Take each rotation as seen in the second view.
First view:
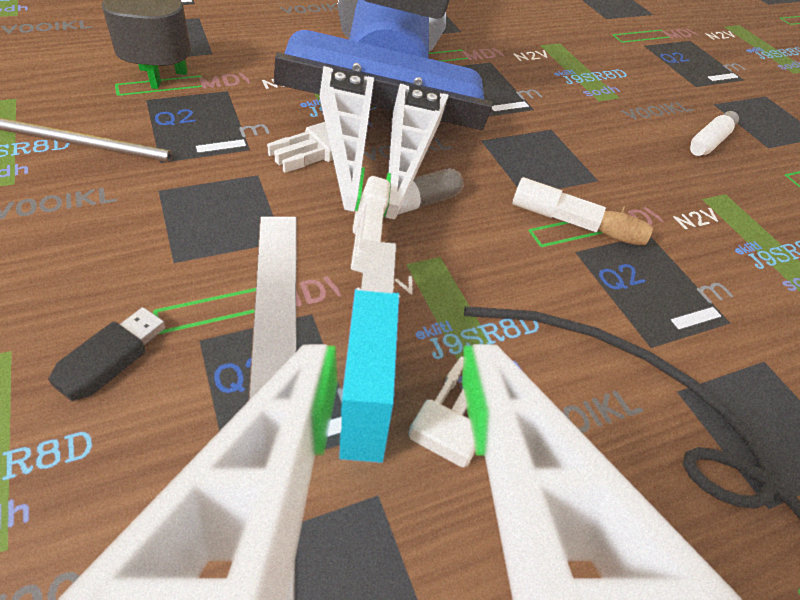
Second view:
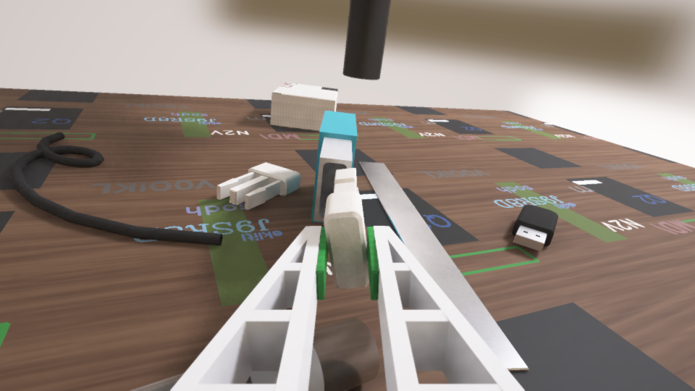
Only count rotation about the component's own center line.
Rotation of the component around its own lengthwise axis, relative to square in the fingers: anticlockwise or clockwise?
Anticlockwise
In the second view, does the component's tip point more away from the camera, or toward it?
Away
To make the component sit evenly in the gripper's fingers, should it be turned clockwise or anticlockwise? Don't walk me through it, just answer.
Clockwise
